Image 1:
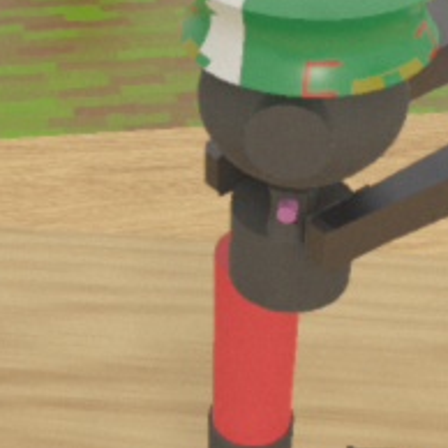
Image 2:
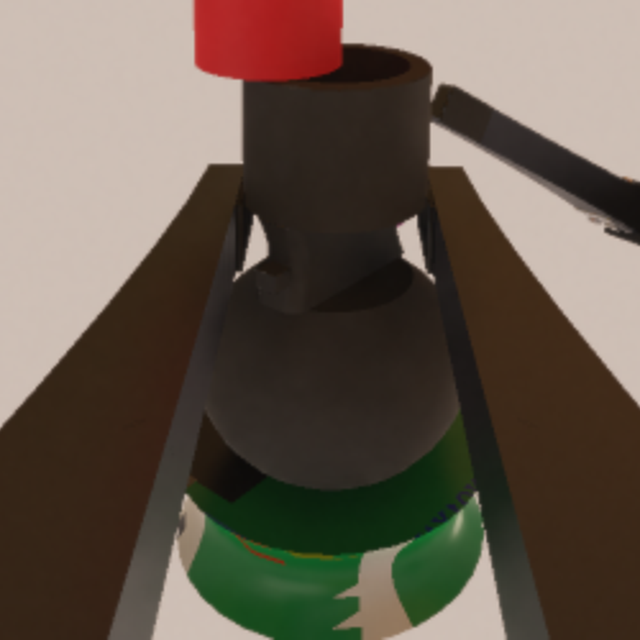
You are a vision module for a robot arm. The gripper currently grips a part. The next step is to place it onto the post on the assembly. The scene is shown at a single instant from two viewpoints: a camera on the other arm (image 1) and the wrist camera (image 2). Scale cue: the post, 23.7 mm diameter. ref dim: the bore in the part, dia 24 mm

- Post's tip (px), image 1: (259, 252)
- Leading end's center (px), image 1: (288, 273)
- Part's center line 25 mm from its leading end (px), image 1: (294, 194)
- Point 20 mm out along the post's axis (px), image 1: (262, 191)
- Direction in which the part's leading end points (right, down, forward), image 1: [0.02, 0.74, 0.67]
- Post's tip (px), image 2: (268, 61)
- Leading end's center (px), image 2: (337, 63)
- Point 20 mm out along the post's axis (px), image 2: (269, 178)
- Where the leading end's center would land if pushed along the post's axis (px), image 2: (337, 62)
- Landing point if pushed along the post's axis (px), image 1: (288, 273)
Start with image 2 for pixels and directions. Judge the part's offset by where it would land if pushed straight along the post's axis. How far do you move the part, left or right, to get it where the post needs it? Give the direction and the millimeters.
11 mm left
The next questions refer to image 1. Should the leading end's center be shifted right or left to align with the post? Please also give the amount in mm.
8 mm left
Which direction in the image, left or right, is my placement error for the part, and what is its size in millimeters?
Right, 8 mm
